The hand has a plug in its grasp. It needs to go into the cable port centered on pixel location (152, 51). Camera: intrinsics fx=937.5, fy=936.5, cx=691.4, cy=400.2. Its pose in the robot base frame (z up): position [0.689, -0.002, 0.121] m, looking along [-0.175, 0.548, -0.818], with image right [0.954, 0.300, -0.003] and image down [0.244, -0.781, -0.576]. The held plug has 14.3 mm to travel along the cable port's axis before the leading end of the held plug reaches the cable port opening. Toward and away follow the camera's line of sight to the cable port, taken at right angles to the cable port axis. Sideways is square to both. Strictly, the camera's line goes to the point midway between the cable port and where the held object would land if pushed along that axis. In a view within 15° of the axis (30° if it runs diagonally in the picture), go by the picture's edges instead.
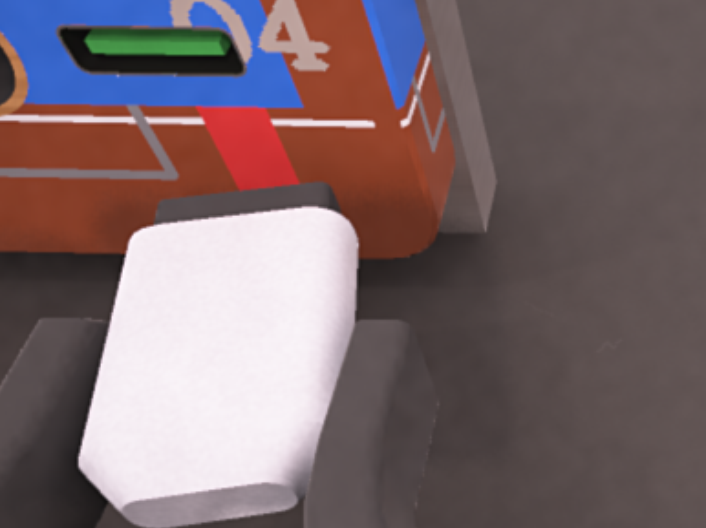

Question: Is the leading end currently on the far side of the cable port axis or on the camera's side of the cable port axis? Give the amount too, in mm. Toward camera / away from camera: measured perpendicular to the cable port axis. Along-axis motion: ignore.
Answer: 2.5 mm to the far side
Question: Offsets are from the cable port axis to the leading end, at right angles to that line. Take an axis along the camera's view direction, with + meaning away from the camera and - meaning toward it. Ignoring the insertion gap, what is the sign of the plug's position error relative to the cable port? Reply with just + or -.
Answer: +
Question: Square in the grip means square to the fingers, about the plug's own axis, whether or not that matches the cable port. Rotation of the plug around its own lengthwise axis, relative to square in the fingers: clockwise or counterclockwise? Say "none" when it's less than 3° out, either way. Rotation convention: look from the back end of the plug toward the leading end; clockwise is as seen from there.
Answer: none
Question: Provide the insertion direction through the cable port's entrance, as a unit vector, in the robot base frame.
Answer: [-0.27, 0.96, 0.00]
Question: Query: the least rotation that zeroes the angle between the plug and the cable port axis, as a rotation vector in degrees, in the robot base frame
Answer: [-1, 0, -11]
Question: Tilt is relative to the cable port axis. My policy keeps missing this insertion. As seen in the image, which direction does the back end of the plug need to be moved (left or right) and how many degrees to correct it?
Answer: Left, 9.1 degrees
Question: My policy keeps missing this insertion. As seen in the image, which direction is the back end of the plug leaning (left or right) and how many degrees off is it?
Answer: Right, 9.1 degrees
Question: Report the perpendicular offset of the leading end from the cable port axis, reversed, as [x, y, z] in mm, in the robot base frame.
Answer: [-11.6, -3.3, 13.4]
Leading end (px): (251, 207)
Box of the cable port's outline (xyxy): [61, 27, 242, 74]
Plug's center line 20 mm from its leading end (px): (236, 322)
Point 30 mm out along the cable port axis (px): (55, 214)
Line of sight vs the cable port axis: 44.6°
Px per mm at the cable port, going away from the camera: 5.5
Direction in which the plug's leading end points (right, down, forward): [-0.17, -0.81, 0.56]
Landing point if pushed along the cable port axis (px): (282, 136)
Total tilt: 11.4°
